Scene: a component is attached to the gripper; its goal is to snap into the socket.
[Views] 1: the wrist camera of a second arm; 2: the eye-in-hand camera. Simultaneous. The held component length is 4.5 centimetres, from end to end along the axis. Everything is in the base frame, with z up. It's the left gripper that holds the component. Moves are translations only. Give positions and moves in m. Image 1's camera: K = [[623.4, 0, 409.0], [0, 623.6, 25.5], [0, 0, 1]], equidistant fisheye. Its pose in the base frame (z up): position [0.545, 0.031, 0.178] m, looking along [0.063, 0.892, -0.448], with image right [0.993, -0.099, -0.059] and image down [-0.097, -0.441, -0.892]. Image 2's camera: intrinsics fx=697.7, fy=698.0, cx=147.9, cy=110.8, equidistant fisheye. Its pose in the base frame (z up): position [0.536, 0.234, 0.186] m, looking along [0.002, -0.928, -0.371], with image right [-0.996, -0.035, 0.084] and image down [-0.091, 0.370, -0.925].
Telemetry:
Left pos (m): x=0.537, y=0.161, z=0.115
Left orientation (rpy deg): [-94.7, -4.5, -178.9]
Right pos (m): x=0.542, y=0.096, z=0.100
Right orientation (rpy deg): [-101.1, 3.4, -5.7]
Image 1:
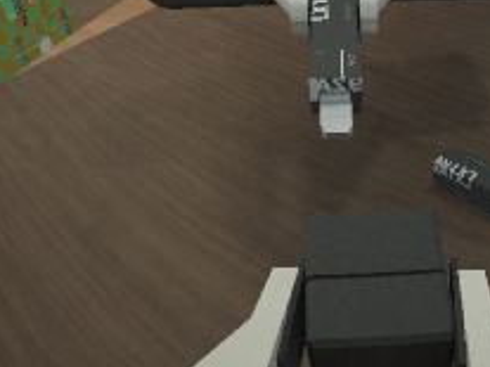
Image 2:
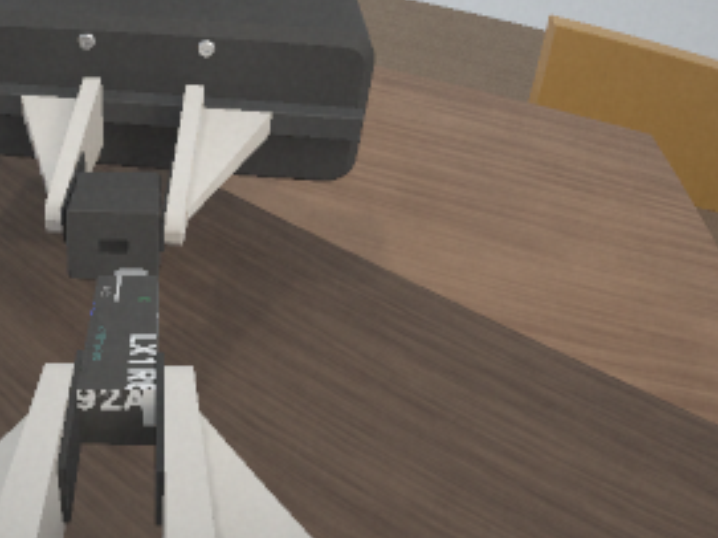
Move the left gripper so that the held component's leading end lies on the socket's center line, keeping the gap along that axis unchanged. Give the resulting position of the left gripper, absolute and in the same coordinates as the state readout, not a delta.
x=0.542, y=0.162, z=0.109
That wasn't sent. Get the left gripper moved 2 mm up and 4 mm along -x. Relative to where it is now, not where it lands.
x=-0.004, y=0.000, z=0.002
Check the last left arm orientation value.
[-94.7, -4.5, -178.9]
